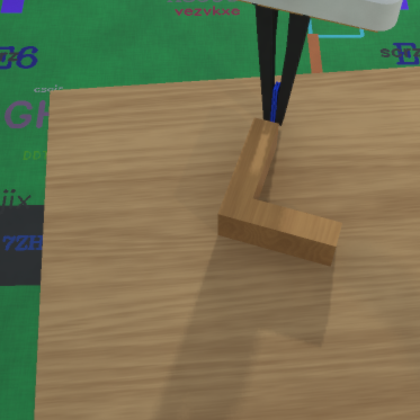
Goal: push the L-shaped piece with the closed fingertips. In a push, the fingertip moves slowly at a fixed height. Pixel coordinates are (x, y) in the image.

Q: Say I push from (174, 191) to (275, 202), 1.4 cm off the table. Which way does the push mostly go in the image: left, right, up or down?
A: right

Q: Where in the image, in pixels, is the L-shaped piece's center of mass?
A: (266, 200)

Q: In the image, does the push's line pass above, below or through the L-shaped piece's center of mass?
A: Through it

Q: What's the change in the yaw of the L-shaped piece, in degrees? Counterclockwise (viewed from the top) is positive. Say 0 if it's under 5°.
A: 0
